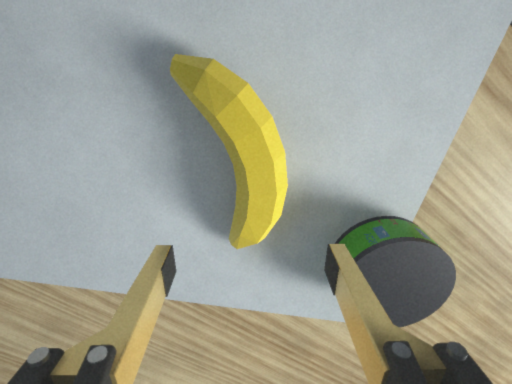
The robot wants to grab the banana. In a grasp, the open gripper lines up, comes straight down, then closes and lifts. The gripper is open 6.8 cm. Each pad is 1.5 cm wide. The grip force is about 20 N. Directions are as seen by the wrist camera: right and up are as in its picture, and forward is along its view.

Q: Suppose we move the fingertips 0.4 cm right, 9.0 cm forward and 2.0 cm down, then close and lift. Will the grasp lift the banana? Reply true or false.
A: false
